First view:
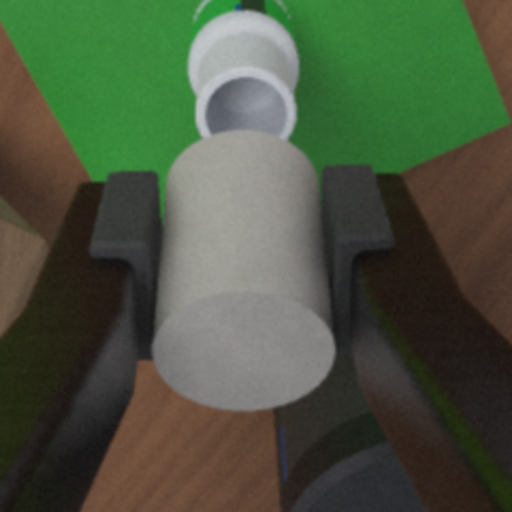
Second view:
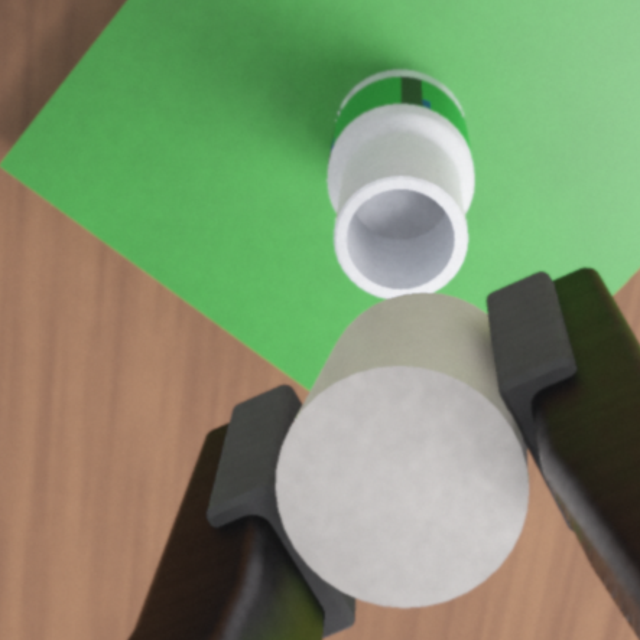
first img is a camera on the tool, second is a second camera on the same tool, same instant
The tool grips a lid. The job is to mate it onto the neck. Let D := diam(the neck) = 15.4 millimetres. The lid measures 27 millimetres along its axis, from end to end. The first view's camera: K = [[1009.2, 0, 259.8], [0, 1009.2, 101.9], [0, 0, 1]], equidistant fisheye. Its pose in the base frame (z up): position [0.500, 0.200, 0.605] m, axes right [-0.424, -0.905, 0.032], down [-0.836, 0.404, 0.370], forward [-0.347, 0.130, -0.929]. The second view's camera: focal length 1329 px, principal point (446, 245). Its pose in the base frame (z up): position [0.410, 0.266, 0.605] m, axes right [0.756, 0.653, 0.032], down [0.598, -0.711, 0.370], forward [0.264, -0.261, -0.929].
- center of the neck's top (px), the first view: (246, 115)
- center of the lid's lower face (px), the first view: (242, 190)
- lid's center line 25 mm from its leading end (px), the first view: (243, 341)
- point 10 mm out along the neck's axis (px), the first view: (247, 141)
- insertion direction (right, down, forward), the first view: [-0.03, -0.37, 0.93]
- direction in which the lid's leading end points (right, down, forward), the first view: [-0.02, -0.57, 0.82]
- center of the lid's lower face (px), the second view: (425, 389)
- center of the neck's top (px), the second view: (400, 240)
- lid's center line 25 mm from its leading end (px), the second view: (403, 480)
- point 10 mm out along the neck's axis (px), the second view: (400, 273)
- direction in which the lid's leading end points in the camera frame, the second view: [0.05, -0.17, 0.98]
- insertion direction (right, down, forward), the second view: [-0.03, -0.37, 0.93]
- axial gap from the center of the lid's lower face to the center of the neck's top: 32 mm
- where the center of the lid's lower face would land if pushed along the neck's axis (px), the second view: (420, 259)
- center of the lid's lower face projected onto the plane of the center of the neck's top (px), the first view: (239, 95)

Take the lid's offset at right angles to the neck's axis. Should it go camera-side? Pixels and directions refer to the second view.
Yes.

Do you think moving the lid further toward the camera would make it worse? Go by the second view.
No

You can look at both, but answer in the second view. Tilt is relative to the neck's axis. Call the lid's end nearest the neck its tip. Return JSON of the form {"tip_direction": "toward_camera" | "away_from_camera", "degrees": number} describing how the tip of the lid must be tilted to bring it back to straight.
{"tip_direction": "toward_camera", "degrees": 12.0}

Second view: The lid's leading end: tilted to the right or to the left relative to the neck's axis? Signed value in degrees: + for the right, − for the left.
4.5

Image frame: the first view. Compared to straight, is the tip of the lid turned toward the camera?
Yes

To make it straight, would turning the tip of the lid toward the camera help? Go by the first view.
No

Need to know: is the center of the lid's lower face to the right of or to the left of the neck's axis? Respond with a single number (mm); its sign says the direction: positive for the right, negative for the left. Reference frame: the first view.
-1

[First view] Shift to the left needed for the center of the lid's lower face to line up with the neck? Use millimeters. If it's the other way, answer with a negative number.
-1
